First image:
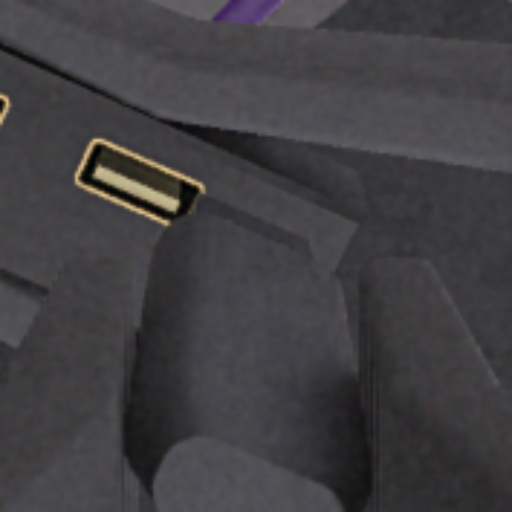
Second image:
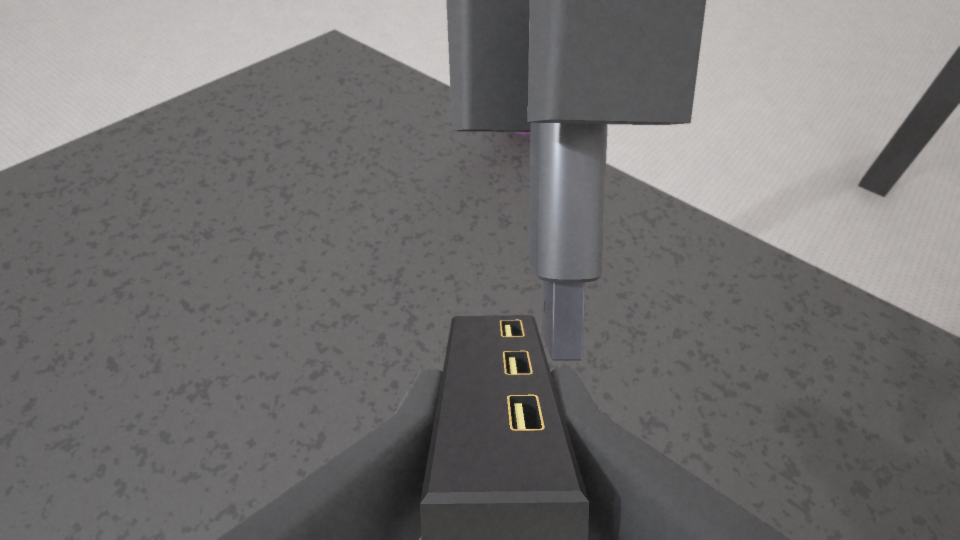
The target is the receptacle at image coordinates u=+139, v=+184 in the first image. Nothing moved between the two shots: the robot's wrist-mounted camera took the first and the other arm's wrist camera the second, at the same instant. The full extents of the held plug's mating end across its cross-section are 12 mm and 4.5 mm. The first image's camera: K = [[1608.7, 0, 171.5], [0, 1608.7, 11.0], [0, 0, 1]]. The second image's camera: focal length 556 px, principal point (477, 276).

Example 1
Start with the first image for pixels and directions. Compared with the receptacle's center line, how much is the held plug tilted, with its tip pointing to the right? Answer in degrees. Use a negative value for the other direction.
1

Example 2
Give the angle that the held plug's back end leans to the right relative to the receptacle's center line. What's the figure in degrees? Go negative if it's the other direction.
-1

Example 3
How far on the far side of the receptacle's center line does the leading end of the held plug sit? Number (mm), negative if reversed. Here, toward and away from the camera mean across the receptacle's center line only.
-0.6

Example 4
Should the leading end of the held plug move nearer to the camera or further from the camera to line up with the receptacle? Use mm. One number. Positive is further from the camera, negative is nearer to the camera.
0.6

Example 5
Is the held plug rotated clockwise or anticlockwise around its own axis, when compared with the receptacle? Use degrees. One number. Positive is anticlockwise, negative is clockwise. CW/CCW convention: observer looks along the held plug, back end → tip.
1

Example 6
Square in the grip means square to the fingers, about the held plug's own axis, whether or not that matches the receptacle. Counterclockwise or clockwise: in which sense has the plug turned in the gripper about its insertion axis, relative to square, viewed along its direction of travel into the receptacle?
Clockwise

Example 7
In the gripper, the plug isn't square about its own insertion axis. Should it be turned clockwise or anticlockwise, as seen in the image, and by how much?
anticlockwise, 25°

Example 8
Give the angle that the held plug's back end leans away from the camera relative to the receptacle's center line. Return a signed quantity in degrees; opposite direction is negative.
-1
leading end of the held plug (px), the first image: (245, 235)
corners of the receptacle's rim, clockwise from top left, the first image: (95, 140), (202, 187), (182, 227), (76, 180)
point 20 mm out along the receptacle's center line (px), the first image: (130, 252)
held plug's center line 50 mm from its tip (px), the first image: (248, 487)
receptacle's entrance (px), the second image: (524, 411)
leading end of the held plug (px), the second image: (560, 347)
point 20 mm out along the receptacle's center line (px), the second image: (524, 303)
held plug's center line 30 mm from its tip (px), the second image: (565, 146)
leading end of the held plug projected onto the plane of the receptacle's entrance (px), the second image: (559, 440)
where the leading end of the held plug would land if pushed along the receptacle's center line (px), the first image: (242, 182)
